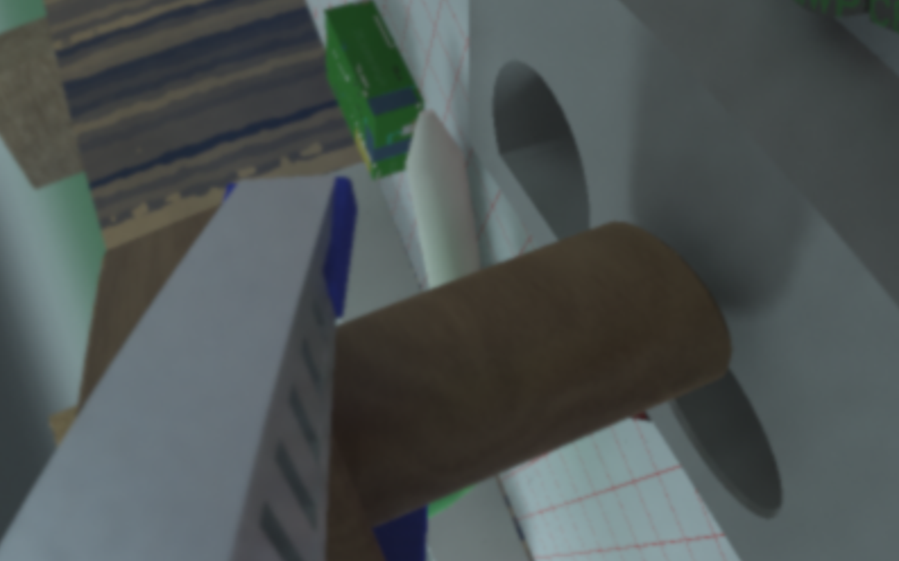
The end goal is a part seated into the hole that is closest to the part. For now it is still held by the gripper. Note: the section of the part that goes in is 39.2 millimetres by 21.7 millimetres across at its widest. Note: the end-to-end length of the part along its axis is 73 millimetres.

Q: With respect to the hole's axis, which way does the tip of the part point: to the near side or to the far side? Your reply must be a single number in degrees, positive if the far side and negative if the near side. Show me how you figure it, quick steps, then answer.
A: If it were straight, the part would be seen about 64° from end-on
It's seen about 68° from end-on
Its rear end leans 68 - 64 = 4° to the far side, so its tip points to the near side
=> -4

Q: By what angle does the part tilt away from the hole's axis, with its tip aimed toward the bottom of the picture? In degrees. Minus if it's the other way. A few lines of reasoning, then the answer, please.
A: Tip at [661, 295]
30 mm back along its center line: [470, 371]
If it were straight, that would be at [471, 365]
The difference has a component of 4.6 px toward the bottom of the picture
At about 7.37 px/mm, that's 4.6 / 7.37 = 0.6 mm
Its rear end leans asin(0.6 / 30) = 1° that way, so its tip points toward the top of the picture
=> -1

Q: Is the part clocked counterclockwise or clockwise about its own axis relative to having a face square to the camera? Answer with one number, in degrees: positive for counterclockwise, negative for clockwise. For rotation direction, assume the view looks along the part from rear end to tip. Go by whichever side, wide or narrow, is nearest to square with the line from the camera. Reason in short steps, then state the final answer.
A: Across its tip, its midline runs from [650, 233] to [671, 353]
Square to the camera, that would run from [636, 232] to [686, 358]
So it's rolled about 28° clockwise
=> -28

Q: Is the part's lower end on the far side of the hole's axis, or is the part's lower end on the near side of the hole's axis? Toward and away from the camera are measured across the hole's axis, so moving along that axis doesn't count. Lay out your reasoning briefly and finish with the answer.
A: Tip at [661, 295], hole at [706, 404]
Gap along the axis ≈ 5.1 mm
Pushed straight in, it lands at [691, 284]
Its miss has a component of 29.9 px to the near side
Scale that way ≈ 2.96 px/mm
Offset = 29.9 / 2.96 = 10.1 mm
=> near side

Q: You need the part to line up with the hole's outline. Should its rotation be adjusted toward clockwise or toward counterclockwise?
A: It should be adjusted toward clockwise.

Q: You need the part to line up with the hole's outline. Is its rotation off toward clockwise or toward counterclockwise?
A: It's off toward counterclockwise.

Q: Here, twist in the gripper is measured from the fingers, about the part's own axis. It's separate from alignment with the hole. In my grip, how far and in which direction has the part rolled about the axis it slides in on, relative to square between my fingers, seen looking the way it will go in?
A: 30° counterclockwise

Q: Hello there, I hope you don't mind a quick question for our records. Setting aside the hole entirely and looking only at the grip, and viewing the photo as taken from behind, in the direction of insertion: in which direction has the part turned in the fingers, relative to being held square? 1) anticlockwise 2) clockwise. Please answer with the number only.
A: 1

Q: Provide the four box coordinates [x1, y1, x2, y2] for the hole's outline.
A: [642, 302, 778, 512]

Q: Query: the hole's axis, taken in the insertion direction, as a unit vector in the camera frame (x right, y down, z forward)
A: [0.90, -0.35, 0.27]

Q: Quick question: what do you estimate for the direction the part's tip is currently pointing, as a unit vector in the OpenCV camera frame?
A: [0.90, -0.37, 0.21]

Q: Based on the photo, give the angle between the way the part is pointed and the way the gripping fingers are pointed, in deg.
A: 65

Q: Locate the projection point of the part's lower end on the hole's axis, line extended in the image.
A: [679, 416]
